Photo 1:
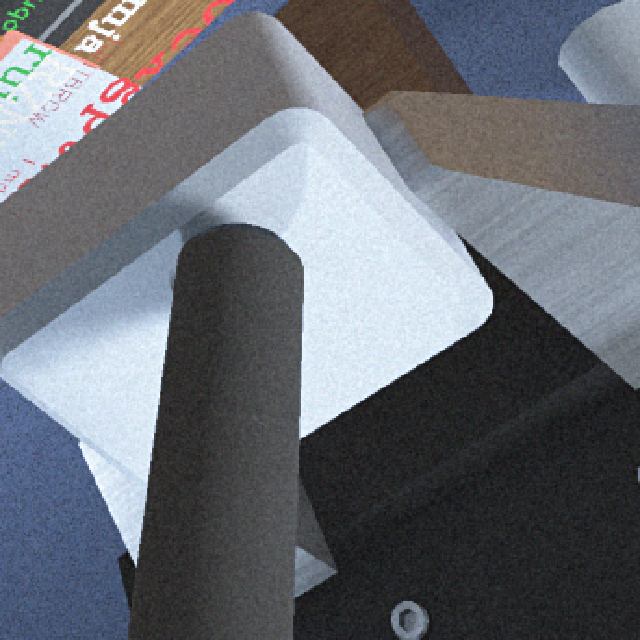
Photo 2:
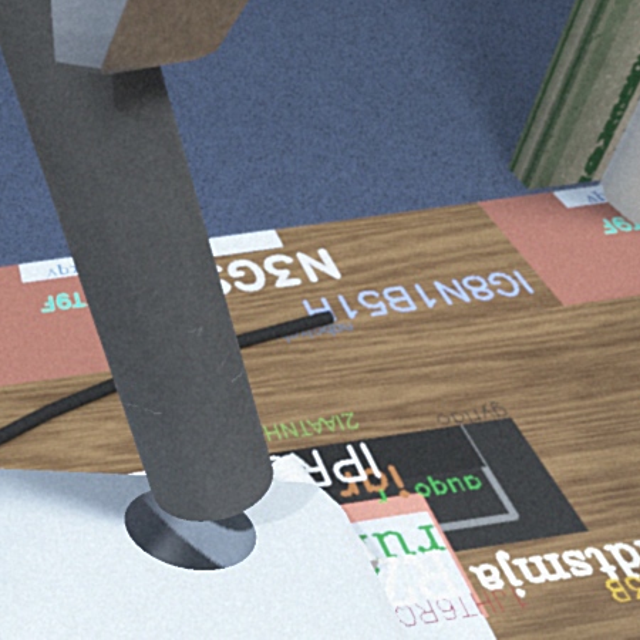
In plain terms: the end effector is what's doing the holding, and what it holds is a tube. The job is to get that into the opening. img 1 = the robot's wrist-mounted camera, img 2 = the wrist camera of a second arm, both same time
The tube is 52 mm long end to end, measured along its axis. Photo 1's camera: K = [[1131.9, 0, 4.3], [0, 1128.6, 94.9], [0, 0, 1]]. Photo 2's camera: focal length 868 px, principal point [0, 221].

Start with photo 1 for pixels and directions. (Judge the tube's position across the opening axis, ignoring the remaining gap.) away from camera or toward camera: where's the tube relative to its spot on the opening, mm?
toward camera, 3.1 mm
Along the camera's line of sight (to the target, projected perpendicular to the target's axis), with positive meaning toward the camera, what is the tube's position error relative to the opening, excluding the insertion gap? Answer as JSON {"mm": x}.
{"mm": 3.1}
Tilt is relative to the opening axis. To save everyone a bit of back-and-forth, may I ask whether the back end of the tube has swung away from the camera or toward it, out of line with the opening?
Away
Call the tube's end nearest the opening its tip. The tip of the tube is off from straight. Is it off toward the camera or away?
toward
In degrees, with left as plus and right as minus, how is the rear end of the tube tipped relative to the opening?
+16°
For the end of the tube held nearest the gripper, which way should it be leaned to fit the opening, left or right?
right
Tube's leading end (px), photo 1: [240, 269]
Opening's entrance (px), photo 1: [232, 274]
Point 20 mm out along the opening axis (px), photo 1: [277, 435]
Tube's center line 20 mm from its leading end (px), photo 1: [222, 477]
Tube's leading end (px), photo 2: [211, 478]
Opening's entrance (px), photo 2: [189, 525]
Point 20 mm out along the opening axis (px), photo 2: [209, 321]
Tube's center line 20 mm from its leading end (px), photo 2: [151, 287]
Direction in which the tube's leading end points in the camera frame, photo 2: [0.32, 0.89, 0.32]
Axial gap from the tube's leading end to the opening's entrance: 3.4 mm
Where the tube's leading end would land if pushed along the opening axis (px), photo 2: [207, 509]
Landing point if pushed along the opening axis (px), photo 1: [233, 246]
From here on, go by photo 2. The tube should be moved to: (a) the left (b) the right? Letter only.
a
